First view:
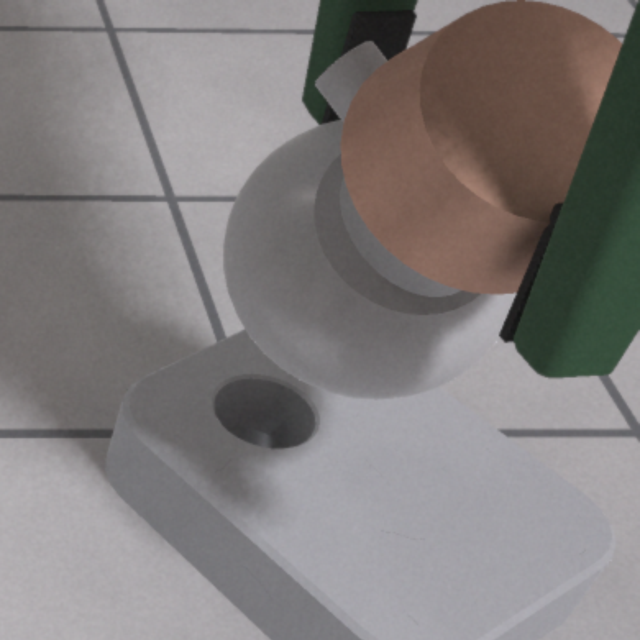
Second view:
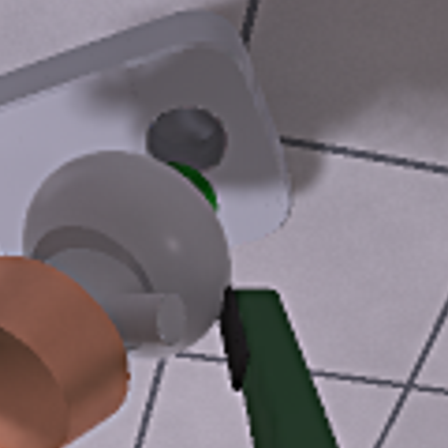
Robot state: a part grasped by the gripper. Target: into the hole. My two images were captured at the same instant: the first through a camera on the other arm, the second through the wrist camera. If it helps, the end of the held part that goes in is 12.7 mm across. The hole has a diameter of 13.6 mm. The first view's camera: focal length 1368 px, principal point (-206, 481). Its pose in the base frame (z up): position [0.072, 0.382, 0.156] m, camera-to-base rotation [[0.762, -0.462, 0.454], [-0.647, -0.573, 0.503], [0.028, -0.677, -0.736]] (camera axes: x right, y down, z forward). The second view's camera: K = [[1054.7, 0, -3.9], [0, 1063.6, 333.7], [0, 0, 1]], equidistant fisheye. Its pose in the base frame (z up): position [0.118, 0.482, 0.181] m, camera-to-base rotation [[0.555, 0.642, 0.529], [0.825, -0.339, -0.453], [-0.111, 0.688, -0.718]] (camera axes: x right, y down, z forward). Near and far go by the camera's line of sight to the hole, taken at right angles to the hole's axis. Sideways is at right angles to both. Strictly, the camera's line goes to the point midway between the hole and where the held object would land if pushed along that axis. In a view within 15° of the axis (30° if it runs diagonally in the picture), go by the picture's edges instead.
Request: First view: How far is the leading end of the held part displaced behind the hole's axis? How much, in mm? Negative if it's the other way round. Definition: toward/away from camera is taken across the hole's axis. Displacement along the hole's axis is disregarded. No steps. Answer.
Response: -1.5

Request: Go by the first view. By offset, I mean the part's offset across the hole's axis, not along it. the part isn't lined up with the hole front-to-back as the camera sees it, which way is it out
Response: forward, toward the camera

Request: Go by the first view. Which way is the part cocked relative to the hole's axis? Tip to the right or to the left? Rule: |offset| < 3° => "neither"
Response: left

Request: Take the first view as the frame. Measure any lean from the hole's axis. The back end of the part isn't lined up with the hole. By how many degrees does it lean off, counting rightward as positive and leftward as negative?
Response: +14°

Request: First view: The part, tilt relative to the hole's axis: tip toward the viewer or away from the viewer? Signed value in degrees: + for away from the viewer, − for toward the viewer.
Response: 25
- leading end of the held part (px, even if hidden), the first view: (300, 318)
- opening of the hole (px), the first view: (265, 410)
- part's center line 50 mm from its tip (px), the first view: (528, 119)
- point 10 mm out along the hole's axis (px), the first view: (286, 355)
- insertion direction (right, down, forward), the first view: [-0.03, 0.68, 0.74]
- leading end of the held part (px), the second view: (183, 197)
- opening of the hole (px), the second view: (186, 142)
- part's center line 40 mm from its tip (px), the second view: (47, 338)
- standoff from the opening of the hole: 17.3 mm
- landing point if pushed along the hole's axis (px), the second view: (180, 137)
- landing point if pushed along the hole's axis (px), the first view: (262, 417)

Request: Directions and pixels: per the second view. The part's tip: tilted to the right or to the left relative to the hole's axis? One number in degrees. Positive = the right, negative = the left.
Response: 28

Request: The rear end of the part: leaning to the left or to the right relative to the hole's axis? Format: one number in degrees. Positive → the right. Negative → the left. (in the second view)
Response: -28
